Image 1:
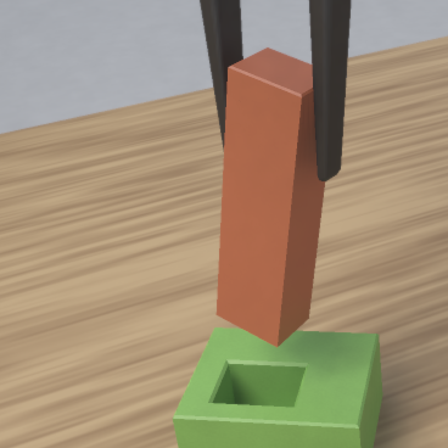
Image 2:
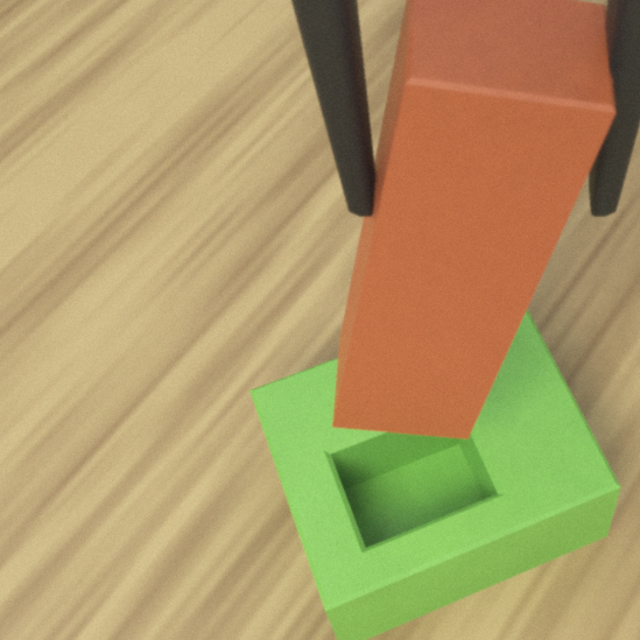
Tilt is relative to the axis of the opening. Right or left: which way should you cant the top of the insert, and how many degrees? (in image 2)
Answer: Left, 12 degrees
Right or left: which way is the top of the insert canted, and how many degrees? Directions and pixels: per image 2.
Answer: Right, 12 degrees
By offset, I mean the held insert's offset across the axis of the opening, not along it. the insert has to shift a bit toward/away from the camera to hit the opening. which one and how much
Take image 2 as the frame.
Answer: toward, 7.2 mm
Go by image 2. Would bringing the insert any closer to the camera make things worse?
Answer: No
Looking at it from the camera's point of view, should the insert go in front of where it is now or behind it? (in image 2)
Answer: front
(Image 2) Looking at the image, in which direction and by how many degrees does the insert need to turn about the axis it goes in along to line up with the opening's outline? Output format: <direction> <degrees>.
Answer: counterclockwise 23
